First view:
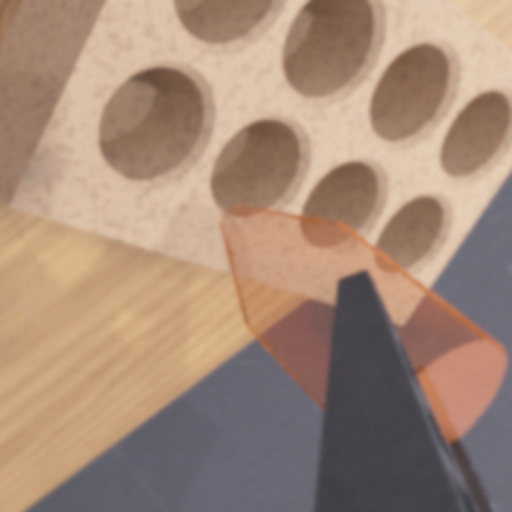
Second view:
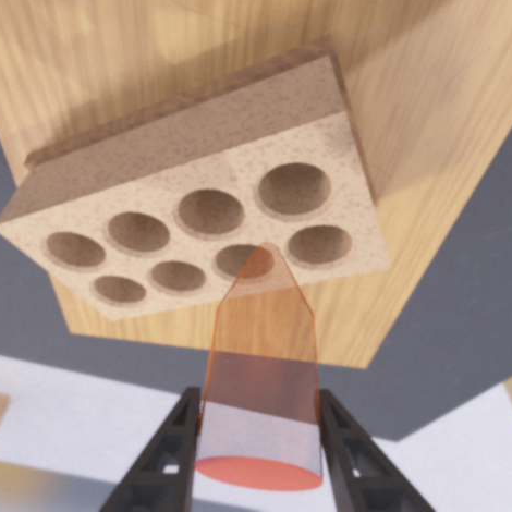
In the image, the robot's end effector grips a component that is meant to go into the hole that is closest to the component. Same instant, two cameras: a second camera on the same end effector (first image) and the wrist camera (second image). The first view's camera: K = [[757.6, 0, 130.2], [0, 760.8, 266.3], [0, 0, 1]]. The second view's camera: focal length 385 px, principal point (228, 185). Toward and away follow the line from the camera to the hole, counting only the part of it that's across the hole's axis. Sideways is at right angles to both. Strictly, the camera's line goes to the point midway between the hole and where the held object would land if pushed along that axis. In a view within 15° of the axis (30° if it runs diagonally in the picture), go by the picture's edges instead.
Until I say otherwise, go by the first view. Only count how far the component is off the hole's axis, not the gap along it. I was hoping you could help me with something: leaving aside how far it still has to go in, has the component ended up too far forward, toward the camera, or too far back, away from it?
back

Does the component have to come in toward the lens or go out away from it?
in

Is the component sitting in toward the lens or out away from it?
out

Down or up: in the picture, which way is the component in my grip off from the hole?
down

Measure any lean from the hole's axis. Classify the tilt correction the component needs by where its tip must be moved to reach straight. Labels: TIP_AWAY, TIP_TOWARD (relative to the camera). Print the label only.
TIP_AWAY

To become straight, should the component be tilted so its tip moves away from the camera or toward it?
It should be tilted so its tip moves away from the camera.
